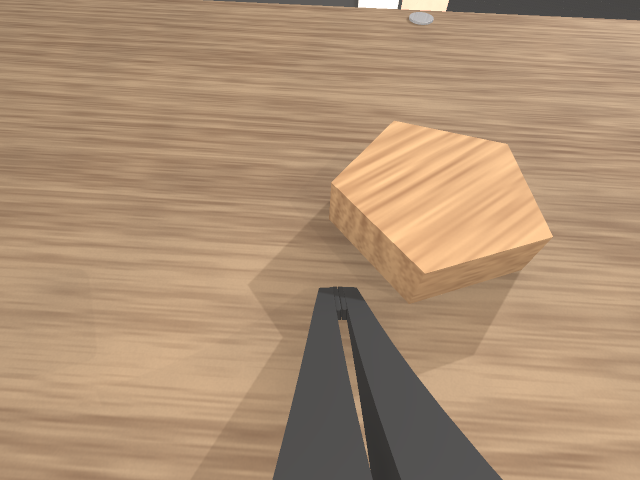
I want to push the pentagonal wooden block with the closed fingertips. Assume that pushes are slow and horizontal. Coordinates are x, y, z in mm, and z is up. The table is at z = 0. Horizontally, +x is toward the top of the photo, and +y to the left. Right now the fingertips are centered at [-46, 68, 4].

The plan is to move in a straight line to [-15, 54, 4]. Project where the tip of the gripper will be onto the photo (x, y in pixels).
[367, 226]

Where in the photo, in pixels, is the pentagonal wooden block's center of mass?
[432, 203]

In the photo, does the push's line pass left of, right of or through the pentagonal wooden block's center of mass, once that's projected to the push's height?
Left of it

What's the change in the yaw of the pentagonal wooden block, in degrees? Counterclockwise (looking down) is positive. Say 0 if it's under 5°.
-11
